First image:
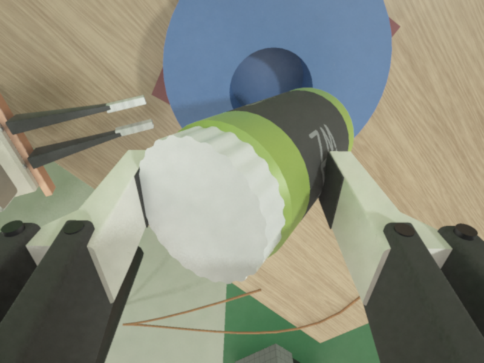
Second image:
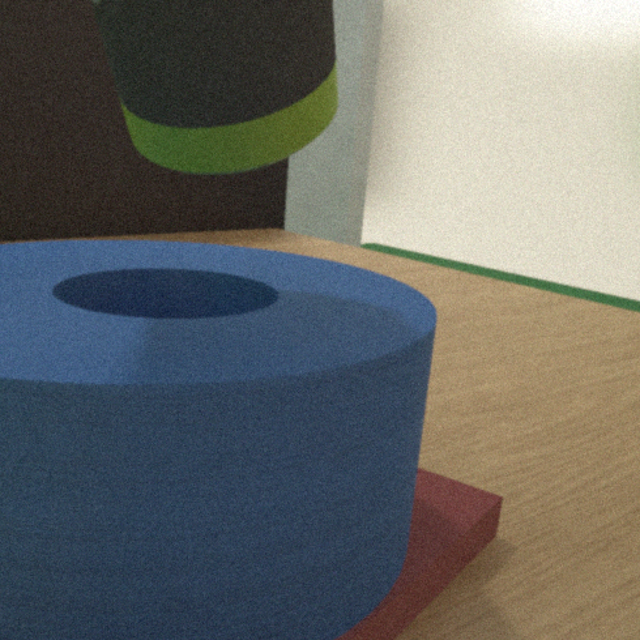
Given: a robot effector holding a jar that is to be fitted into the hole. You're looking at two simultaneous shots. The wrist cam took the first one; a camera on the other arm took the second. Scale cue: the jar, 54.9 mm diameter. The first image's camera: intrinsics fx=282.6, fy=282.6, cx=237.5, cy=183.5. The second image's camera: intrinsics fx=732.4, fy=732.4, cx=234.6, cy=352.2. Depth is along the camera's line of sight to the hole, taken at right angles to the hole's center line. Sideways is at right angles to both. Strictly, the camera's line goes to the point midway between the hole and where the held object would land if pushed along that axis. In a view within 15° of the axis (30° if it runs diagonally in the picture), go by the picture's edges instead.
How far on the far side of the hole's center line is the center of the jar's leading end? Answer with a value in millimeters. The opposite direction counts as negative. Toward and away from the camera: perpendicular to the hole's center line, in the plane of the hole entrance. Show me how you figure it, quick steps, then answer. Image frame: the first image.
The first image: leading end at x=306, y=135, hole at x=270, y=92
The second image: leading end at x=234, y=117, hole at x=167, y=289
Let g be the gap along the axis, d the offset away from the first image's camera, and s the offset to the right in the first image
s ≈ 10.8 mm
In the first image it looks 30.2 mm out along the axis: 0.29 g + 0.95 d - 0.08 s = 30.2
In the second image it looks 45.5 mm out along the axis: 0.98 g + 0.04 d + 0.21 s = 45.5
Solving: g = 43.3 mm, d = 19.5 mm
Answer: 19.5
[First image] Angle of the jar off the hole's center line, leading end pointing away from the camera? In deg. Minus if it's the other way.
21
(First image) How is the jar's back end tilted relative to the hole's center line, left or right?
Left
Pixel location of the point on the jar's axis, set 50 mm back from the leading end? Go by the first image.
x=269, y=161
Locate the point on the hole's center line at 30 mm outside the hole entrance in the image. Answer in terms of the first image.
x=275, y=106
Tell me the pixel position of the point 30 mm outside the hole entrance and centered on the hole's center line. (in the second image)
x=169, y=171
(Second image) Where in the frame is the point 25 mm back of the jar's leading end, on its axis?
x=217, y=23
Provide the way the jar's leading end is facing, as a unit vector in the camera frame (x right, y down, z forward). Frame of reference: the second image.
[0.16, 0.67, 0.73]
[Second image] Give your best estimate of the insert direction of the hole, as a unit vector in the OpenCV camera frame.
[-0.04, 0.95, 0.30]
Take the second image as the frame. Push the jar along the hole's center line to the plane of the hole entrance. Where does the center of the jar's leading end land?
x=227, y=280
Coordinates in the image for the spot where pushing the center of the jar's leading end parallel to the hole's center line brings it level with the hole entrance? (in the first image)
x=294, y=110
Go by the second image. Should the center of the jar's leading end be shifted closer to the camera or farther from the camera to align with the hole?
Closer
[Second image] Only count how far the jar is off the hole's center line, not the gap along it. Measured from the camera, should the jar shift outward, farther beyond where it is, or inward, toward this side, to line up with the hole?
Inward
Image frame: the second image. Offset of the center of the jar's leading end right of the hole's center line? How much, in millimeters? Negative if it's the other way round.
16.2
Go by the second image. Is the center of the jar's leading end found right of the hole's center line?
Yes
